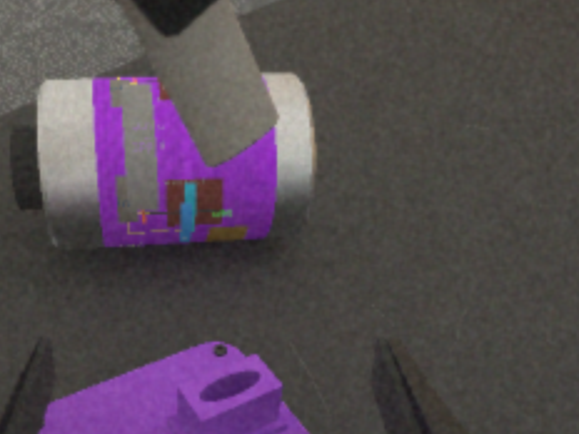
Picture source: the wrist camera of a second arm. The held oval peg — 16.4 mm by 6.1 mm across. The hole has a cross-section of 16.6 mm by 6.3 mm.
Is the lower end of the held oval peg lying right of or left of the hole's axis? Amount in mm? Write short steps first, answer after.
Lower end at [244, 144], hole at [230, 385]
Gap along the axis ≈ 61.7 mm
Pushed straight in, it lands at [228, 376]
Its miss has a component of 2.8 px left
Scale that way ≈ 4.21 px/mm
Offset = 2.8 / 4.21 = 0.7 mm
Answer: 0.7 mm left
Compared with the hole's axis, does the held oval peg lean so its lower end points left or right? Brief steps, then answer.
Lower end at [244, 144]
20 mm back along its center line: [194, 40]
If it were straight, that would be at [252, 30]
The difference has a component of 57.8 px left
At about 6.23 px/mm, that's 57.8 / 6.23 = 9.3 mm
Its rear end leans asin(9.3 / 20) = 28° that way, so its lower end points right
Answer: right
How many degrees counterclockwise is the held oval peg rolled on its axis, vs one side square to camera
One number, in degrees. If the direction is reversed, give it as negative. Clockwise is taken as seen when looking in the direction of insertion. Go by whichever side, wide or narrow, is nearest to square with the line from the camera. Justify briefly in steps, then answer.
Across its lower end, its midline runs from [212, 167] to [275, 122]
Square to the camera, that would run from [208, 162] to [281, 125]
So it's rolled about 21° counterclockwise
Answer: +21
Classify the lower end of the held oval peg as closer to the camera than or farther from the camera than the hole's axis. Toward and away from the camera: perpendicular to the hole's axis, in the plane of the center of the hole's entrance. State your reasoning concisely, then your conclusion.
Lower end at [244, 144], hole at [230, 385]
Gap along the axis ≈ 61.7 mm
Pushed straight in, it lands at [228, 376]
Its miss has a component of 9.1 px farther from the camera
Scale that way ≈ 3.19 px/mm
Offset = 9.1 / 3.19 = 2.9 mm
Answer: farther
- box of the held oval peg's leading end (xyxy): [211, 121, 277, 167]
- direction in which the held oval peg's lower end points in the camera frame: [0.44, 0.73, 0.53]
